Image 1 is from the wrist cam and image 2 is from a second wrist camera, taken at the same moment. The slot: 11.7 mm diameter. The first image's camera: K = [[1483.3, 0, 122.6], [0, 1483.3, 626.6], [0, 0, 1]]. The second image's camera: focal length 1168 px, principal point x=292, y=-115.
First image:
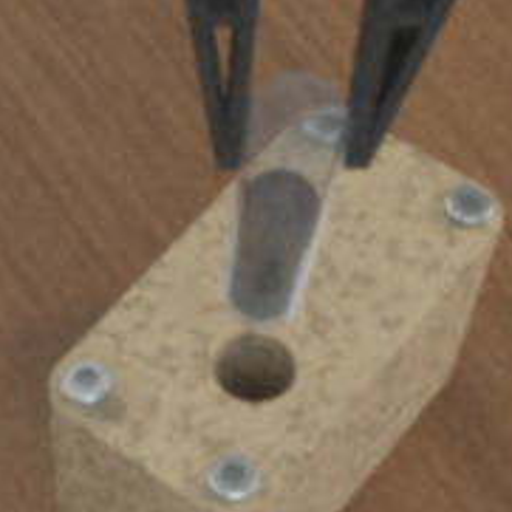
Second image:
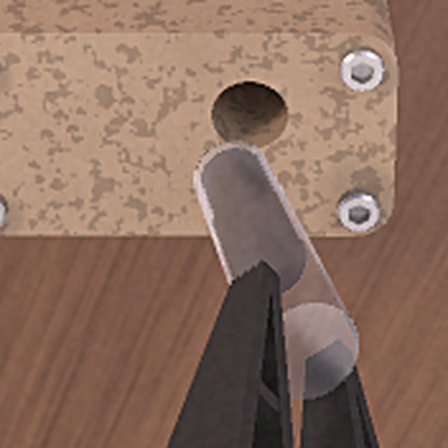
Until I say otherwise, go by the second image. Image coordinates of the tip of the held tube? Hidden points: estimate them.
x=230, y=174
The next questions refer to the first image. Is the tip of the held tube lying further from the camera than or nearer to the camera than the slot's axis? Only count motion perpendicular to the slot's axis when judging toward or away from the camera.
Further
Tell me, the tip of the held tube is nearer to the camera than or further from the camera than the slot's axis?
Further
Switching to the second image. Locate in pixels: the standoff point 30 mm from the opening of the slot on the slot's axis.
x=241, y=238
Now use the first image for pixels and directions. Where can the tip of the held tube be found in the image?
x=261, y=292
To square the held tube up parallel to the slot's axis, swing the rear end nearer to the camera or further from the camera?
Further
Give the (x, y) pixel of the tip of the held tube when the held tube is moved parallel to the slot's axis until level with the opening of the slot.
x=253, y=350
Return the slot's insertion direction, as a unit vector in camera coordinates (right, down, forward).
[0.00, 0.43, 0.90]
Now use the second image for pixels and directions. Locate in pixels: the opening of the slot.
x=249, y=115
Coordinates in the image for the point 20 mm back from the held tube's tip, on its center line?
x=259, y=238
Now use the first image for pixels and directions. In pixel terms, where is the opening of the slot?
x=254, y=367
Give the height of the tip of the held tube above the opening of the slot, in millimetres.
12.8
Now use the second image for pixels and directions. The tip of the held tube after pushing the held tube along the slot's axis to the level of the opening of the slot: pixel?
x=235, y=126
